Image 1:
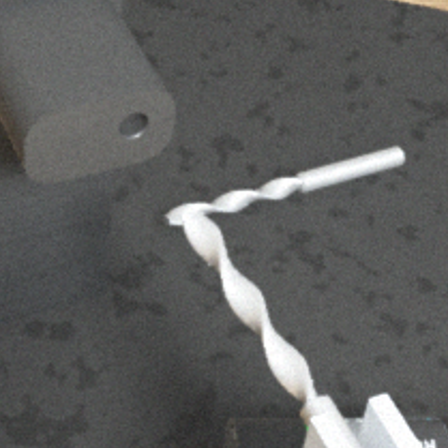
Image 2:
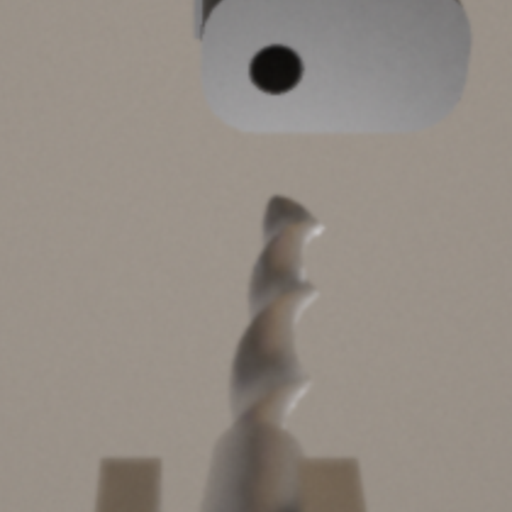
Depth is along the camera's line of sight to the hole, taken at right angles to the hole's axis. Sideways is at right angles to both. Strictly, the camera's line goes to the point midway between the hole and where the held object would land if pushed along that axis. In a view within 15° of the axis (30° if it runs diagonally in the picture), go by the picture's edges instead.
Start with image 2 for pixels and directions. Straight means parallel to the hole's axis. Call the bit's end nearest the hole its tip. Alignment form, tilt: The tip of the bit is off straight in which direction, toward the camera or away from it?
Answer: The tip is off straight by 12° away from the camera.
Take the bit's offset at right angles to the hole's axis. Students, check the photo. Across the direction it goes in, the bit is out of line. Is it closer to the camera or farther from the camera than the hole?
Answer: Farther
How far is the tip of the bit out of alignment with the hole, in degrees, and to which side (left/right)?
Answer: 6 degrees, right
